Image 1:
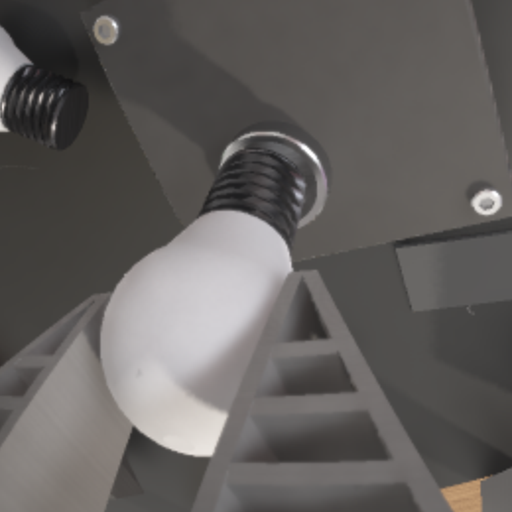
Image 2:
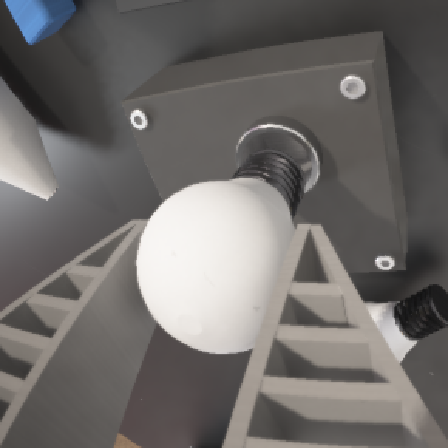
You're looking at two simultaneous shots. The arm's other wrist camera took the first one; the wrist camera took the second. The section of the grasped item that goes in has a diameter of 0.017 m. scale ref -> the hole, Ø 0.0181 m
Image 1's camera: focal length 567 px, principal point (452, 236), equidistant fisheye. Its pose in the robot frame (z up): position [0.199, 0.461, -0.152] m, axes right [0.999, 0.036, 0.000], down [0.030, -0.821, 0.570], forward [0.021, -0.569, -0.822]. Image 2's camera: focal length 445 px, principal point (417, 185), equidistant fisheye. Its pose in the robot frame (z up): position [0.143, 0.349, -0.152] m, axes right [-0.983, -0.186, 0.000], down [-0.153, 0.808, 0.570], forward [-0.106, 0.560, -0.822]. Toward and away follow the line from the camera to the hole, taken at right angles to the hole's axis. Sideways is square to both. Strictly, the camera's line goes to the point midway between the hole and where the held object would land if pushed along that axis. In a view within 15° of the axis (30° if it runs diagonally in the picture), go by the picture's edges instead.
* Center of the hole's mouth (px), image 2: (276, 164)

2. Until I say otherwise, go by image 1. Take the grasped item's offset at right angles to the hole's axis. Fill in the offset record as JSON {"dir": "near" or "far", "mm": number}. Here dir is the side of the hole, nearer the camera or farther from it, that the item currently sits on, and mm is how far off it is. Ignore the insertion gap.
{"dir": "near", "mm": 1.8}

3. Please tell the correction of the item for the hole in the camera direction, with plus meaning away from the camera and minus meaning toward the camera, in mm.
+1.8 mm
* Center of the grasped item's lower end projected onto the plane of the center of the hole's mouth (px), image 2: (276, 172)
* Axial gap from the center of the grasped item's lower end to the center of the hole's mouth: 3.2 mm
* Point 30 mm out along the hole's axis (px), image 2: (237, 248)

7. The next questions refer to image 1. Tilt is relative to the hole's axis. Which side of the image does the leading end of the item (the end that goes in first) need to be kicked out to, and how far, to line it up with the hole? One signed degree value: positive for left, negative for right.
-5°

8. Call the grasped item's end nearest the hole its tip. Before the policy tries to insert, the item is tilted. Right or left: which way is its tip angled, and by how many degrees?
Left, 5 degrees
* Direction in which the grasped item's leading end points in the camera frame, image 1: [-0.01, -0.69, 0.72]
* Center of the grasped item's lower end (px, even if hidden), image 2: (273, 179)
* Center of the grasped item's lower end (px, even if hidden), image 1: (263, 183)
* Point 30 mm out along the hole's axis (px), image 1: (218, 288)
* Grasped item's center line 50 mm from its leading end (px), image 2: (190, 321)
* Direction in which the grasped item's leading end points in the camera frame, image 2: [-0.02, -0.43, 0.90]

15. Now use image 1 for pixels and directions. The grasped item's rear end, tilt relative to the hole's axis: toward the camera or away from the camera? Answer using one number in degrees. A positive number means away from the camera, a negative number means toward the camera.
7

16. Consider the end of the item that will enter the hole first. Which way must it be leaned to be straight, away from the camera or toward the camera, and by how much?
Away from the camera, 7°
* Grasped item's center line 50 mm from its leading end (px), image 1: (180, 439)
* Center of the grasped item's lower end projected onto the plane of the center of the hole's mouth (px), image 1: (268, 174)
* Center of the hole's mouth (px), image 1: (270, 185)

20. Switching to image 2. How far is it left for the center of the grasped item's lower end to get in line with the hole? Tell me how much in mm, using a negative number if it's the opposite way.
1.0
